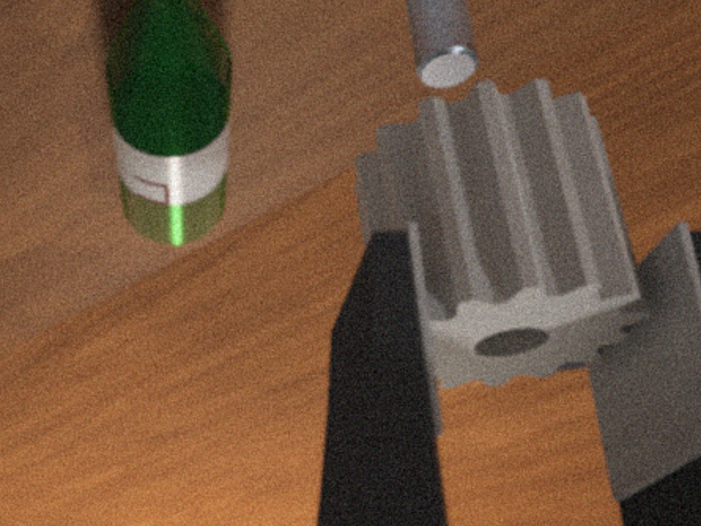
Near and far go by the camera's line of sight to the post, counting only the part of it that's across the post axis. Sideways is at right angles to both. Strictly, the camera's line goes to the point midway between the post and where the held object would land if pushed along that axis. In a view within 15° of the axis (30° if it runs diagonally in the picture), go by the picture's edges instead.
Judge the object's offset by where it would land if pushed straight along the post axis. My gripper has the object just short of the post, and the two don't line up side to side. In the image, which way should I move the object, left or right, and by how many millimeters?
Left, 1 mm

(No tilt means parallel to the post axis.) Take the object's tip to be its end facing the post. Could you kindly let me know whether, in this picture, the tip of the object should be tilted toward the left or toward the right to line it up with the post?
The tip should be tilted toward the right.
